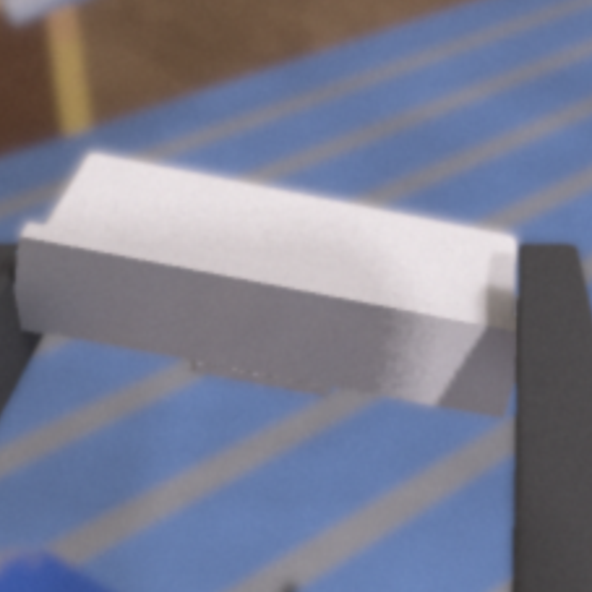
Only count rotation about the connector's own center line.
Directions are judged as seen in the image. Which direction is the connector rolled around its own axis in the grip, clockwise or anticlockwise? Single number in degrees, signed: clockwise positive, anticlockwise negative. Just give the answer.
+13
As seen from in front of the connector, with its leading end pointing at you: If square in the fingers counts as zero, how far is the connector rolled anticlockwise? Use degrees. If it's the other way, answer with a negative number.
+13
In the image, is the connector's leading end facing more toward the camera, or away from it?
Away
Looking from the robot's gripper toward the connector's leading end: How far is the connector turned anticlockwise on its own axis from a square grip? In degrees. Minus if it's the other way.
-13
